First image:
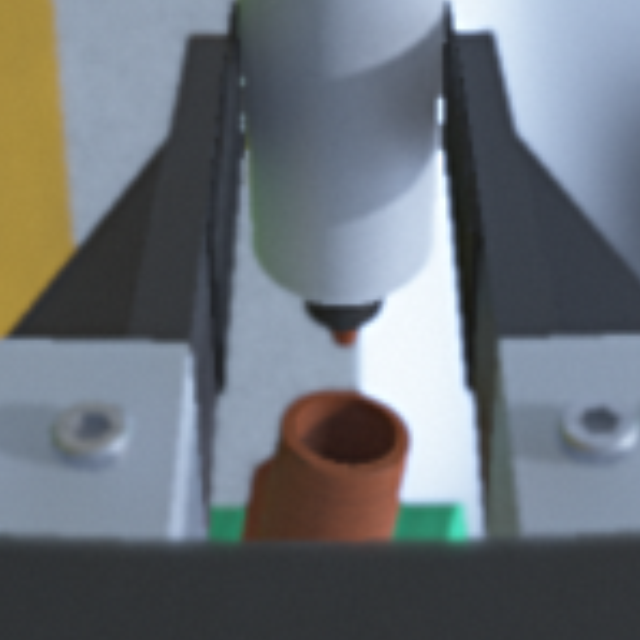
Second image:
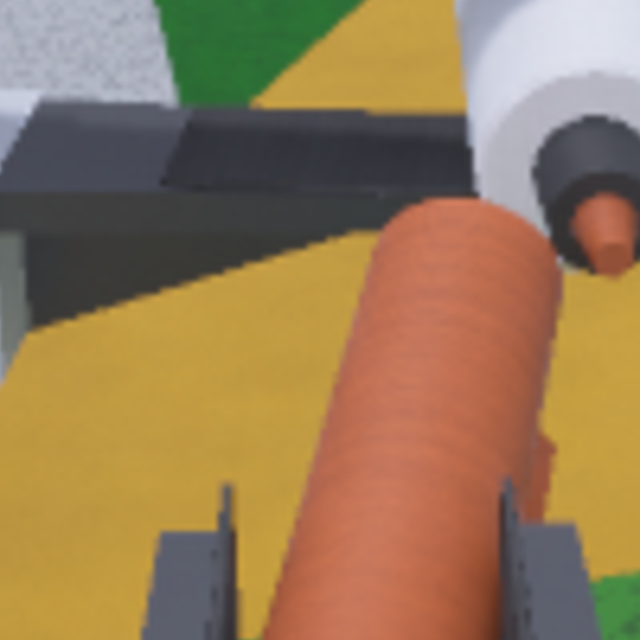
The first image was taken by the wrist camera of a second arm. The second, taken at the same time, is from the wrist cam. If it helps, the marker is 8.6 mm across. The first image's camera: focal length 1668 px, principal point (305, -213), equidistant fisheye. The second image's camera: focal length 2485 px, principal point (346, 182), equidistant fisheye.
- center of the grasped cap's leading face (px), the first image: (346, 429)
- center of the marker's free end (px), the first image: (344, 337)
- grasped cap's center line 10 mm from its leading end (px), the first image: (331, 504)
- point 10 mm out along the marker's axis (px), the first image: (344, 401)
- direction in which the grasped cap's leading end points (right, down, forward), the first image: [0.13, -0.93, -0.35]
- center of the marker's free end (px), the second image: (613, 260)
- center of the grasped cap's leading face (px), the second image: (466, 275)
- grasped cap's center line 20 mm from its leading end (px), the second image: (419, 478)
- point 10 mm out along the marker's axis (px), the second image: (629, 334)
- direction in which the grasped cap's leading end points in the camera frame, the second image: [0.17, -0.55, 0.82]
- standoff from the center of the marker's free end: 2.0 mm
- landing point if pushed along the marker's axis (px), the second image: (465, 261)
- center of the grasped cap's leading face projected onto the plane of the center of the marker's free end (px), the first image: (346, 416)

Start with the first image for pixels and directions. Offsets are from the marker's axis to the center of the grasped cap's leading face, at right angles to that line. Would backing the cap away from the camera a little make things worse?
No

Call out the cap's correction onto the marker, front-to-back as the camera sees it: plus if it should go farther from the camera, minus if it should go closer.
+9.6 mm

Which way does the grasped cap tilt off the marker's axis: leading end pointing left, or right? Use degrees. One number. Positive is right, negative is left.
+8

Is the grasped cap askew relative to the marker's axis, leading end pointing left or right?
right

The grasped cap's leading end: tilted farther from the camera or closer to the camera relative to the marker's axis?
farther

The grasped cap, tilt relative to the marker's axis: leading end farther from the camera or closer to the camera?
farther

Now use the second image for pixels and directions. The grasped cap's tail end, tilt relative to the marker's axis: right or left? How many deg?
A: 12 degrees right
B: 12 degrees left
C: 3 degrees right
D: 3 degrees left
B

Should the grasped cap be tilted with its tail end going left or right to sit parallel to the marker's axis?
right
